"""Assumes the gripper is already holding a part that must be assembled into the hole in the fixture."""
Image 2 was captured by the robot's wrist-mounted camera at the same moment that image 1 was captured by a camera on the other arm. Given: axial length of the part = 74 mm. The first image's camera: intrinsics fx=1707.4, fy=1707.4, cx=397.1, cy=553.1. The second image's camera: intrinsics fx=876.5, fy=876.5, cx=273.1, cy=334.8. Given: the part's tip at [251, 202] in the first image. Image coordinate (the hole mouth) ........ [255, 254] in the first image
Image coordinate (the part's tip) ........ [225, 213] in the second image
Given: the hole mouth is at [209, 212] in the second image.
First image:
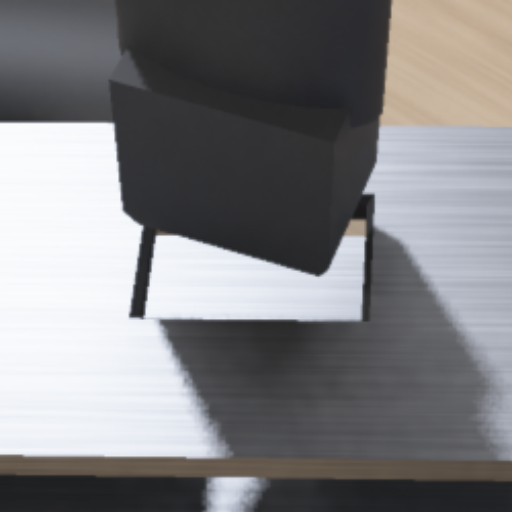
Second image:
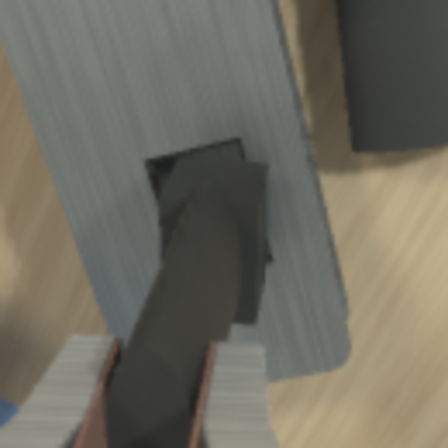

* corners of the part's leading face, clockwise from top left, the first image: [187, 131], [362, 180], [319, 277], [137, 224]
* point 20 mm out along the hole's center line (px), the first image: [240, 121]
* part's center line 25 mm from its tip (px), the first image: [250, 33]
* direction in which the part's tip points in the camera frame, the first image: [-0.07, 0.52, 0.85]
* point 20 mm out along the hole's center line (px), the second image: [197, 246]
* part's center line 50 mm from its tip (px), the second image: [182, 347]
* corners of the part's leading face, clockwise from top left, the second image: [185, 160], [265, 164], [262, 264], [188, 259]
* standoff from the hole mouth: 4.5 mm
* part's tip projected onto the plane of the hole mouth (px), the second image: [227, 206]
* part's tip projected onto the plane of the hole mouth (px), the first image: [254, 230]

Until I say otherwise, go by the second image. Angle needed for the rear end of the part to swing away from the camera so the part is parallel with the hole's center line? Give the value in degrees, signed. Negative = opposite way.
-5

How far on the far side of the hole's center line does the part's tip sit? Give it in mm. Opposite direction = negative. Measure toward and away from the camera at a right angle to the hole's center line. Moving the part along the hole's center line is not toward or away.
-2.4

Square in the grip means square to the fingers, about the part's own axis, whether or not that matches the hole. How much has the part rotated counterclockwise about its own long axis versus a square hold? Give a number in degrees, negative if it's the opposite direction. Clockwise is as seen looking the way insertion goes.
0

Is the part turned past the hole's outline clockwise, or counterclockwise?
clockwise

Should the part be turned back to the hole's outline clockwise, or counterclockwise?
counterclockwise

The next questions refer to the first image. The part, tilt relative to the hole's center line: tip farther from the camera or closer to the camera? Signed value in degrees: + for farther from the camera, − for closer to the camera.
4

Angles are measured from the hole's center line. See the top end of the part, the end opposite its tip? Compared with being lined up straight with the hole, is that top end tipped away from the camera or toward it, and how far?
Toward the camera, 4 degrees.
